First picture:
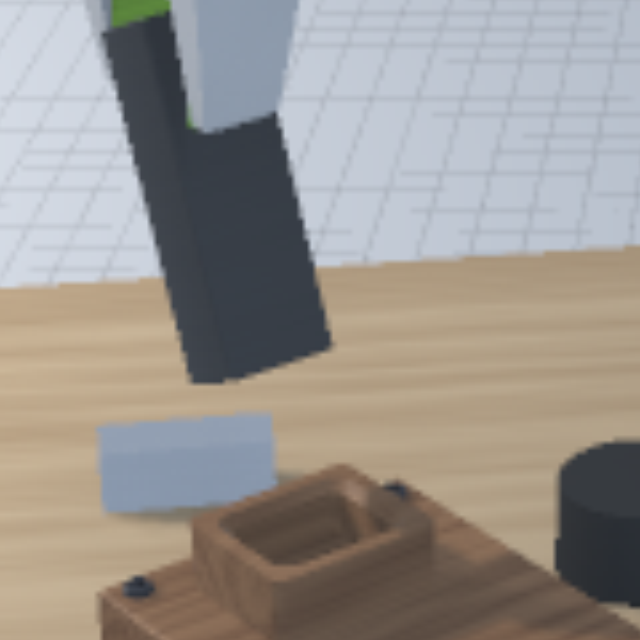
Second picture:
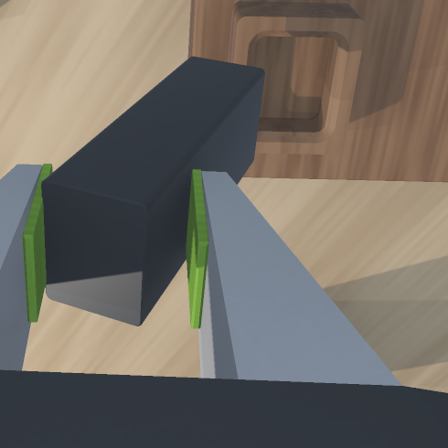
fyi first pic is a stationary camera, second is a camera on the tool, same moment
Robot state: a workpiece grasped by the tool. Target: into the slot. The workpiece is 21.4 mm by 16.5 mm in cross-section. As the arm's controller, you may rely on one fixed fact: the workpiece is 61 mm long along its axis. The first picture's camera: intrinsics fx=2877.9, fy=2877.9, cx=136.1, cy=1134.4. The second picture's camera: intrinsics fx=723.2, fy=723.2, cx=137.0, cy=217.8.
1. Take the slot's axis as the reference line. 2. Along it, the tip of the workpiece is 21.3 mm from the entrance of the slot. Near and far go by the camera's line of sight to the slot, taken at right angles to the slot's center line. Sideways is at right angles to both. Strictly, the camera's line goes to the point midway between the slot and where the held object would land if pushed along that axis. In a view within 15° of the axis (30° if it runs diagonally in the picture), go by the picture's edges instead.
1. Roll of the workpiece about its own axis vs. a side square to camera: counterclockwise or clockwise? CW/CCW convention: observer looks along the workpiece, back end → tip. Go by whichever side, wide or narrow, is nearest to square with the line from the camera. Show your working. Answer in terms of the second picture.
Across its tip, its midline runs from (185, 103) to (259, 117)
Square to the camera, that would run from (192, 84) to (250, 136)
So it's rolled about 33° counterclockwise
Answer: Counterclockwise
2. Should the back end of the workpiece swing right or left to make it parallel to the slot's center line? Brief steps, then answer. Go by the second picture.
Tip at (221, 110)
50 mm back along its center line: (122, 221)
If it were straight, that would be at (246, 240)
The difference has a component of 112.3 px left
At about 6.41 px/mm, that's 112.3 / 6.41 = 17.5 mm
Its back end leans asin(17.5 / 50) = 20° that way, so its tip points right
Answer: Right
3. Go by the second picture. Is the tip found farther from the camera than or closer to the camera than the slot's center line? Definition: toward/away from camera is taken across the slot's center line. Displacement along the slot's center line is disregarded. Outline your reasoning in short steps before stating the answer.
The second picture: tip at (221, 110), slot at (292, 89)
The first picture: tip at (261, 366), slot at (311, 520)
Let g be the gap along the axis, d the offset away from the second picture's camera, and s the offset to the right in the second picture
s ≈ -16.3 mm
In the second picture it looks -2.1 mm out along the axis: 0.4 g + 0.91 d + 0.1 s = -2.1
In the first picture it looks 27.0 mm out along the axis: 0.88 g - 0.39 d - 0.27 s = 27.0
Solving: g = 21.3 mm, d = -9.9 mm
Answer: Closer
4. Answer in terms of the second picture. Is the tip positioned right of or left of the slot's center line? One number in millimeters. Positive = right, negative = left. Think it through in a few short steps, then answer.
Tip at (221, 110), slot at (292, 89)
Gap along the axis ≈ 21.3 mm
Pushed straight in, it lands at (214, 74)
Its miss has a component of 70.1 px left
Scale that way ≈ 4.31 px/mm
Offset = 70.1 / 4.31 = 16.3 mm
Answer: -16.3
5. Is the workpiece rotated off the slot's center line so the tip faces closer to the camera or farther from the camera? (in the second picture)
Farther
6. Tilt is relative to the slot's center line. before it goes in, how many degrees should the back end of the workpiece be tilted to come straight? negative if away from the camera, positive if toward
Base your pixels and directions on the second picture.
-9°
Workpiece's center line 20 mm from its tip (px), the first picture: (233, 252)
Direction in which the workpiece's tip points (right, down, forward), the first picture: [0.26, 0.91, 0.33]
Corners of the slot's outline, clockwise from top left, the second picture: (257, 38), (341, 40), (325, 136), (247, 134)
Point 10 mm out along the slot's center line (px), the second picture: (300, 105)
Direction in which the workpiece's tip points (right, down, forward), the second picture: [0.40, -0.47, 0.79]
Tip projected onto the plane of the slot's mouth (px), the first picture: (267, 476)
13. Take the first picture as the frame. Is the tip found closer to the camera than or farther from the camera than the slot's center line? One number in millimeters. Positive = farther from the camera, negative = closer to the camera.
+17.5
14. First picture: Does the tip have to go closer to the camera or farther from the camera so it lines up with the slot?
Closer
